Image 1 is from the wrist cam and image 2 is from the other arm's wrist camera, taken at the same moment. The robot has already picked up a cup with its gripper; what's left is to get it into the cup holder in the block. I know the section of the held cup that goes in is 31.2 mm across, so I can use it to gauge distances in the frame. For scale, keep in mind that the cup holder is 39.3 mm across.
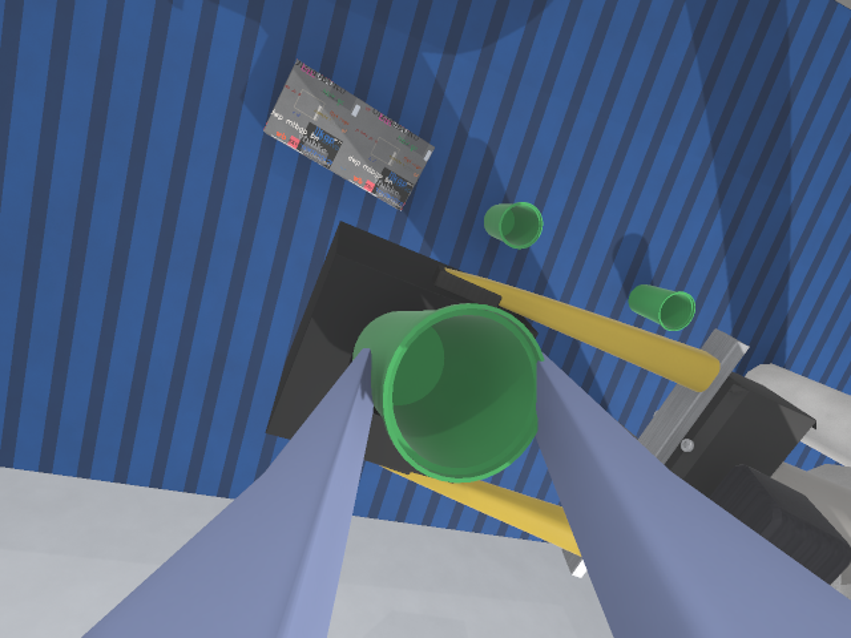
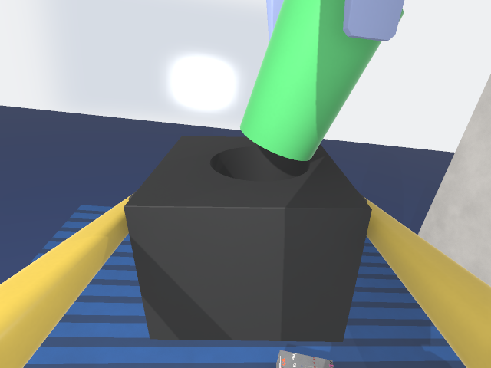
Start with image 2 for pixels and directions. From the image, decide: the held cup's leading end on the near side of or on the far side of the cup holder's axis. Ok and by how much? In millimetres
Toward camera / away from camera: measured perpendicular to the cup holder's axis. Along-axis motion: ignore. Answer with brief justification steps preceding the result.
Image 2: tip at [276, 140], cup holder at [259, 161]
Image 1: tip at [400, 359], cup holder at [406, 371]
Let g be the gap along the axis, d the offset away from image 2's camera, and s the offset to the right in image 2
s ≈ 6.1 mm
In image 2 it looks 8.3 mm out along the axis: 0.94 g + 0.34 d - 0.01 s = 8.3
In image 1 it looks -0.9 mm across the axis (right is positive): -0.78 d + 0.63 s = -0.9
Solving: g = 6.7 mm, d = 6.1 mm
Answer: far side, 6.1 mm
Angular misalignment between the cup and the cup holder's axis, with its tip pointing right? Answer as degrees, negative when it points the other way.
-21
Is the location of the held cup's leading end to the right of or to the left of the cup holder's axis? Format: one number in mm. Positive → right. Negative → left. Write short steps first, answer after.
Tip at [276, 140], cup holder at [259, 161]
Gap along the axis ≈ 6.7 mm
Pushed straight in, it lands at [275, 156]
Its miss has a component of 15.1 px right
Scale that way ≈ 2.49 px/mm
Offset = 15.1 / 2.49 = 6.1 mm
Answer: 6.1
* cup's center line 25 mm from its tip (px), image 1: [426, 372]
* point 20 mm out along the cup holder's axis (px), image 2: [261, 109]
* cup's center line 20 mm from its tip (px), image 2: [298, 93]
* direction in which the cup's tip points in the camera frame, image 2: [-0.37, 0.82, 0.44]
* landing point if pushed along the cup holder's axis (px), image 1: [398, 350]
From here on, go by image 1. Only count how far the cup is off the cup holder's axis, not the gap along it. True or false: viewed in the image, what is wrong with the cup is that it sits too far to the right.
False
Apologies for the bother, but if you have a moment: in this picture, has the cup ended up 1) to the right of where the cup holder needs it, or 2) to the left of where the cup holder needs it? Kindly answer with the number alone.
2
